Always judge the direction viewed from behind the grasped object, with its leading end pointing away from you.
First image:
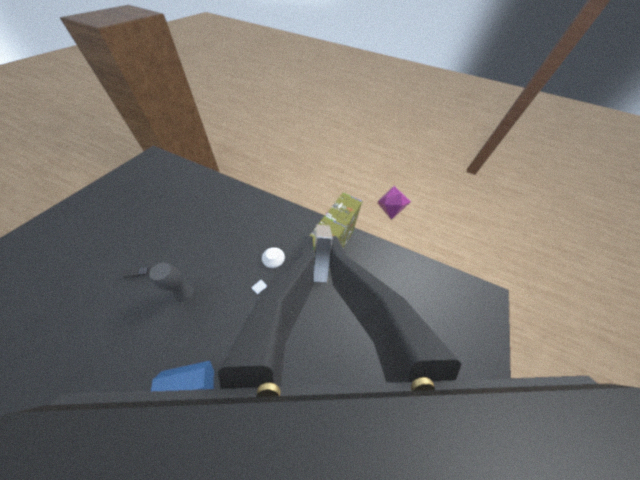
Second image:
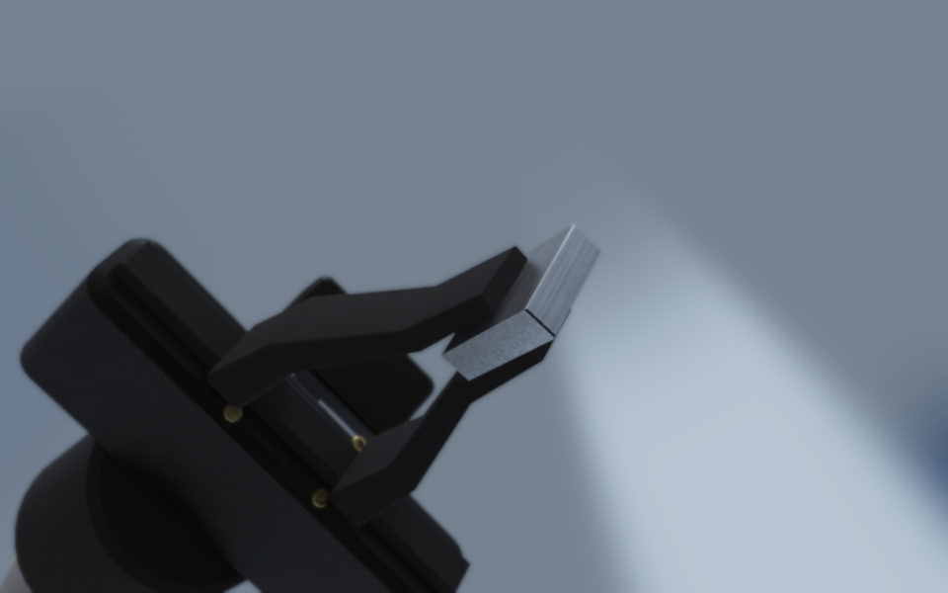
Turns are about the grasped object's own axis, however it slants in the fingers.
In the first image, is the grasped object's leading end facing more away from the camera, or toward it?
away

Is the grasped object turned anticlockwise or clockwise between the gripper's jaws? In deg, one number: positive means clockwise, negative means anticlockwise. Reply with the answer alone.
4

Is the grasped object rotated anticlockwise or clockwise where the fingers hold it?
clockwise
